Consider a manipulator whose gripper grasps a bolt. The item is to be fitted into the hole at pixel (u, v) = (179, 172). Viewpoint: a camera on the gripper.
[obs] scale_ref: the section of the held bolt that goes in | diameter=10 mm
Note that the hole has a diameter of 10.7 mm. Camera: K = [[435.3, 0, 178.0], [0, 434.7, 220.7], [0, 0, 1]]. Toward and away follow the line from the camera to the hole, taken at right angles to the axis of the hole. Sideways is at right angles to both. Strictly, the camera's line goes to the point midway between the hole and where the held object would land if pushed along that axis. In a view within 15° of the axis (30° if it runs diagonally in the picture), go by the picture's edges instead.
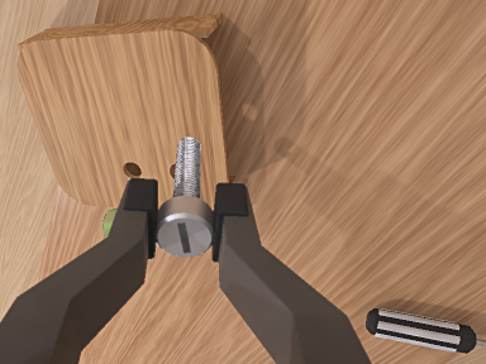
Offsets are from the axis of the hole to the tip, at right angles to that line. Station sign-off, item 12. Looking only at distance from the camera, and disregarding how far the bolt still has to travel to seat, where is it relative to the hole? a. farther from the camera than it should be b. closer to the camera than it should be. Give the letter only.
b
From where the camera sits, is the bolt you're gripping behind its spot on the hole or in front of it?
In front
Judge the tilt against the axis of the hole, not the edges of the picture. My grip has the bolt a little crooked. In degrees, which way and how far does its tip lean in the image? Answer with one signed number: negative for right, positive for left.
14°
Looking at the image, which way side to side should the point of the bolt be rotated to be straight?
Right
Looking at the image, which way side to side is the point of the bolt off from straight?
Left
